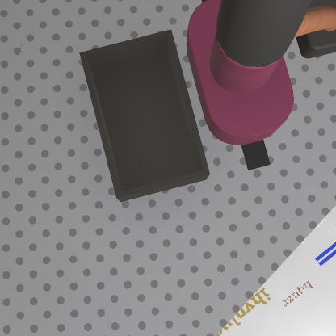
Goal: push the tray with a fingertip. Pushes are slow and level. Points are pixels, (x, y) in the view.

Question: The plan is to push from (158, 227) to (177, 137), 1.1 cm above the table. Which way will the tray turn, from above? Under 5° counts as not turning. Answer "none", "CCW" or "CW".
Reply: CCW
